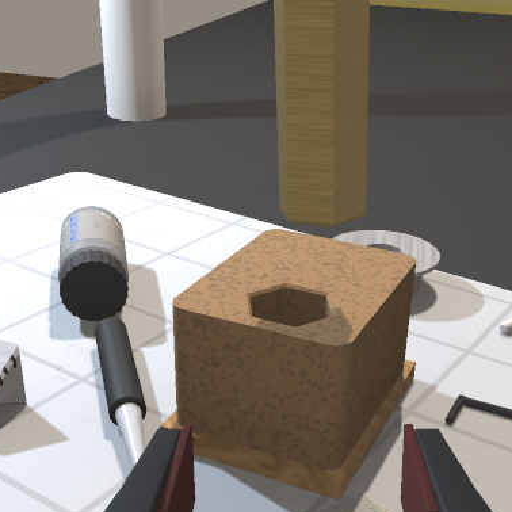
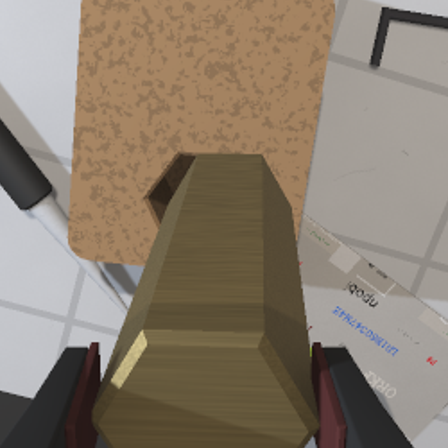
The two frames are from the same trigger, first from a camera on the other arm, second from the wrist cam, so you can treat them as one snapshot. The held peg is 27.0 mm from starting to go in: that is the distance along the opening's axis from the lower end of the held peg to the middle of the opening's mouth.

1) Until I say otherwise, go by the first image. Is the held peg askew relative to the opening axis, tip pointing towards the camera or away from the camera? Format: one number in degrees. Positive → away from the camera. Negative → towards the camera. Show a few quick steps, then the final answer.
If it were straight, the held peg would be seen about 70° from end-on
It's seen about 71° from end-on
Its rear end leans 71 - 70 = 1° away from the camera, so its tip points towards the camera
Answer: -1

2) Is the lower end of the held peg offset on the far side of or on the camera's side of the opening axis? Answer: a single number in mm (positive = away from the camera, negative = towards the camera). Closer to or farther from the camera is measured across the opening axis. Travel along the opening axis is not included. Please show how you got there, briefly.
The first image: tip at (321,214), opening at (290,304)
The second image: tip at (229,204), opening at (202,204)
Let g be the gap along the axis, d the offset away from the first image's camera, and s the offset to the right in the first image
s ≈ 8.1 mm
In the first image it looks 27.1 mm out along the axis: 0.89 g + 0.45 d - 0.01 s = 27.1
In the second image it looks -0.3 mm out along the axis: 0.3 g - 0.91 d - 0.28 s = -0.3
Solving: g = 27.1 mm, d = 6.8 mm
Answer: 6.8

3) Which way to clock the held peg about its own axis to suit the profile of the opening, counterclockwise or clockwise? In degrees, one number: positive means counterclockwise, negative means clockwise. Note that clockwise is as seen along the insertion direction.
-7

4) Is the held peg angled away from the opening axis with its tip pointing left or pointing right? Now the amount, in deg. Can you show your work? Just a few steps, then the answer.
Tip at (321,214)
50 mm back along its center line: (321,37)
If it were straight, that would be at (331,37)
The difference has a component of 10.5 px left
At about 3.72 px/mm, that's 10.5 / 3.72 = 2.8 mm
Its rear end leans asin(2.8 / 50) = 3° that way, so its tip points right
Answer: right, 3°
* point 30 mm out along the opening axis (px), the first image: (294,211)
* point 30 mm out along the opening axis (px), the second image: (201,246)
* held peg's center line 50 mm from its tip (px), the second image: (218,298)
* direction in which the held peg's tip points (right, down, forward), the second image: [0.06, -0.34, 0.94]
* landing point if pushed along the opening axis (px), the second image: (227,171)
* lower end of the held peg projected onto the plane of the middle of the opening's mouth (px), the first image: (317,295)

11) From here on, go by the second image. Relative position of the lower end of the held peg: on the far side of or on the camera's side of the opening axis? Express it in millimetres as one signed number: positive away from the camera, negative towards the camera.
-8.5

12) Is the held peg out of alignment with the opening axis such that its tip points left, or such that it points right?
right

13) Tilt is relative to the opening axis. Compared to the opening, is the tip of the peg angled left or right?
Right.
